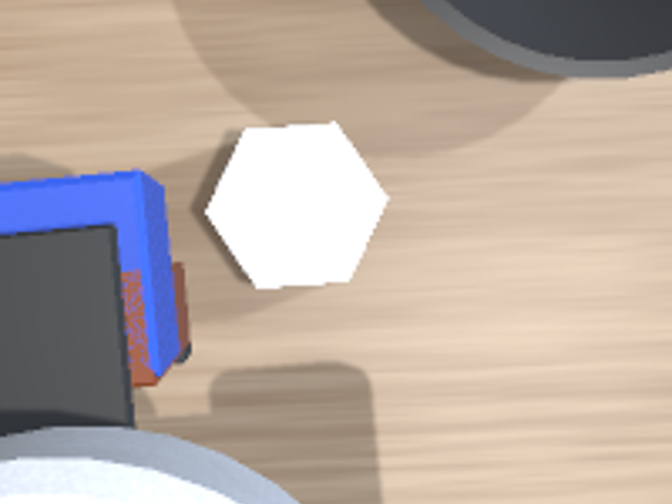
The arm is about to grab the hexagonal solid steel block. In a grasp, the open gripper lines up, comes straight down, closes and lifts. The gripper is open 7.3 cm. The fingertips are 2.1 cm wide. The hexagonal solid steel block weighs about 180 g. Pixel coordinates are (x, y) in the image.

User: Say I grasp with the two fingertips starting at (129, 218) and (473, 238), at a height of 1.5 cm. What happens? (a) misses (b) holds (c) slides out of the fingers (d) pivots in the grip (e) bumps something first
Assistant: b
